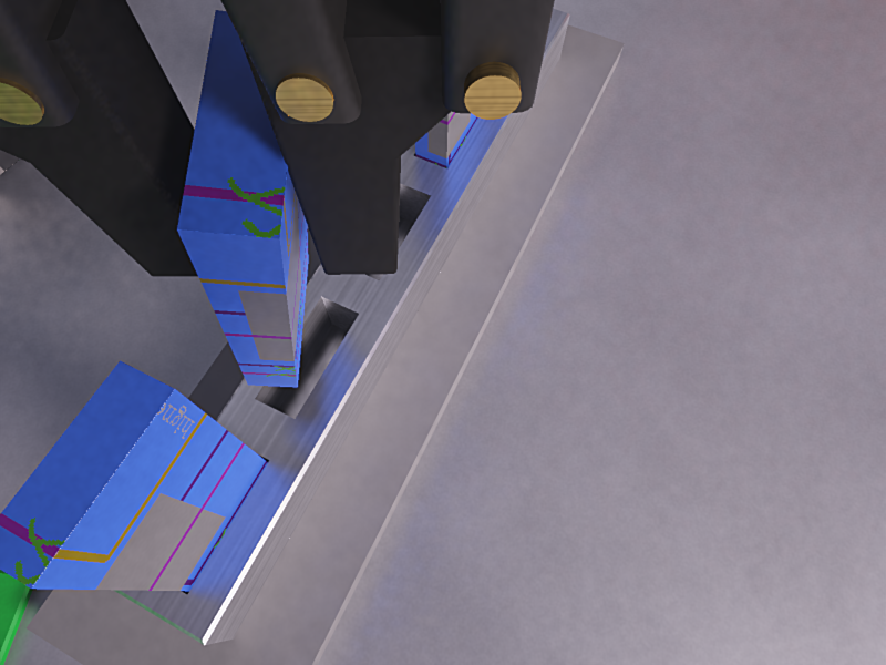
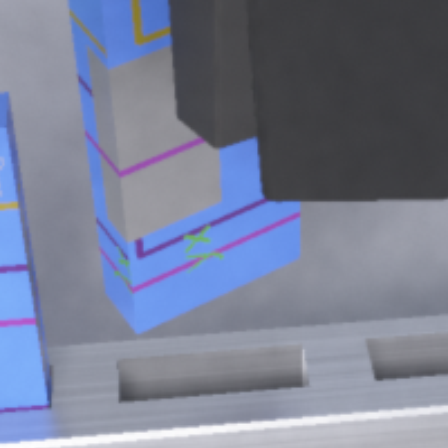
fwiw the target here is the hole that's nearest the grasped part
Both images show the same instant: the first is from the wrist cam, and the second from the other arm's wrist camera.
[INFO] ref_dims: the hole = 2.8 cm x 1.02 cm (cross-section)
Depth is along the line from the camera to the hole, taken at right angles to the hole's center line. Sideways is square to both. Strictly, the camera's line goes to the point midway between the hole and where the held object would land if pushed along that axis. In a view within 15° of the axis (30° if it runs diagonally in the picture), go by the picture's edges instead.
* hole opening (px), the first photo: (308, 354)
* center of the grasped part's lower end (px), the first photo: (279, 320)
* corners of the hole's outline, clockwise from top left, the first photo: (321, 296), (359, 313), (294, 419), (254, 398)
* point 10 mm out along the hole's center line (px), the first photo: (299, 336)
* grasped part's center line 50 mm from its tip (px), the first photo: (256, 181)
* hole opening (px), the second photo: (212, 372)
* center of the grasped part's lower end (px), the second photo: (203, 275)
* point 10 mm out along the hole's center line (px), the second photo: (209, 319)
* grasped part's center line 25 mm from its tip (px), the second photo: (196, 148)
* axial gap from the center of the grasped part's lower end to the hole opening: 15.8 mm
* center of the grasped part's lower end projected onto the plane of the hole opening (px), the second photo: (209, 360)
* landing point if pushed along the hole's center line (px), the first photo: (296, 350)
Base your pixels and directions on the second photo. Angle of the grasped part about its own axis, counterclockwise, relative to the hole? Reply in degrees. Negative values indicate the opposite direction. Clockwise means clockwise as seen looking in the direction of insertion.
27
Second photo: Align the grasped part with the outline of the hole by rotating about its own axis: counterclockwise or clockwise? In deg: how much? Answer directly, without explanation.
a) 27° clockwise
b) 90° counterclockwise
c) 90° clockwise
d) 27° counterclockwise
a
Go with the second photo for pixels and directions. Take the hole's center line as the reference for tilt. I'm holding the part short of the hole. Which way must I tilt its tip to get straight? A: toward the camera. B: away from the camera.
A
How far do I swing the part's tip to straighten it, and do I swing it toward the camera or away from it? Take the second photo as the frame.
12°, toward the camera
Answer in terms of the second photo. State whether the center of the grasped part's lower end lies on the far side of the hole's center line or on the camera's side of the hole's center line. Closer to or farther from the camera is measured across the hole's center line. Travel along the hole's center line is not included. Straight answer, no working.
far side
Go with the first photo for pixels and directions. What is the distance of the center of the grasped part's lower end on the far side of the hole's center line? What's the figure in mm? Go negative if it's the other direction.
2.4
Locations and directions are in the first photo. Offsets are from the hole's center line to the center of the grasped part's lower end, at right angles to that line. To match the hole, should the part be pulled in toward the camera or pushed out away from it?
Pulled in
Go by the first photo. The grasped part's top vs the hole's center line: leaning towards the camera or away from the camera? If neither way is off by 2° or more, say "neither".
towards
